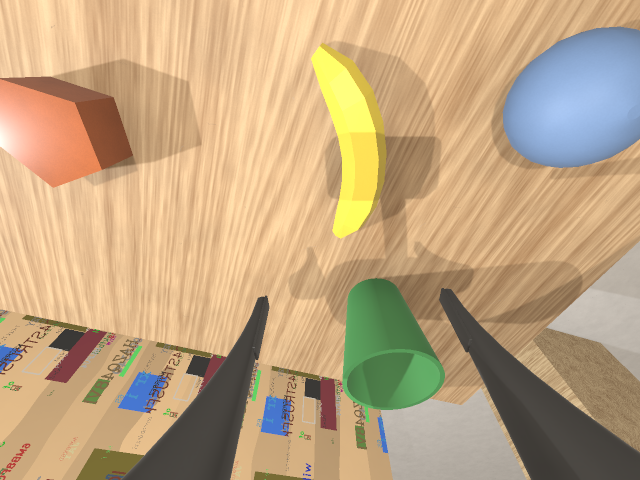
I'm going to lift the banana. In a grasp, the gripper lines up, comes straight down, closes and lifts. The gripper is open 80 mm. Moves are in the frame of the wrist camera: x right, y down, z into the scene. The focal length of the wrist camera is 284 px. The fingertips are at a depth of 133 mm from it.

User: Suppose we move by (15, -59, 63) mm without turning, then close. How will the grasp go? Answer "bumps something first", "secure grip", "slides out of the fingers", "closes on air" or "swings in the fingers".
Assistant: closes on air

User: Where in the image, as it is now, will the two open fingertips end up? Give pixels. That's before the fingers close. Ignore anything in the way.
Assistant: (306, 196) and (422, 189)

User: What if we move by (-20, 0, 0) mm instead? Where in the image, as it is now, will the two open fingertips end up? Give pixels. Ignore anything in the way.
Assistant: (225, 301) and (396, 293)

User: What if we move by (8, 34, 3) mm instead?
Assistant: (287, 370) and (454, 364)
